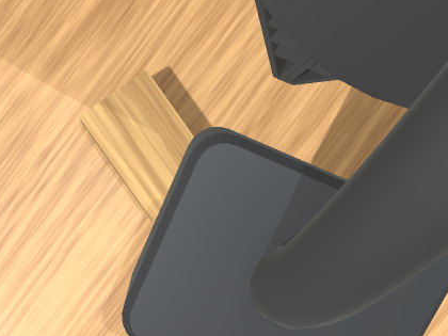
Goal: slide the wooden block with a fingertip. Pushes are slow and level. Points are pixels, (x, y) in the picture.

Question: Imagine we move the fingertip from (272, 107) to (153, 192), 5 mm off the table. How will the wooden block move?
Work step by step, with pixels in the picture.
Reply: In the picture, it goes mostly left.
The center of mass is at (148, 147).
The push's line passes below the center of mass.
Pushing left, below the center of mass, turns it clockwise.
Answer: It slides, and turns clockwise by about 50° (seen from above).
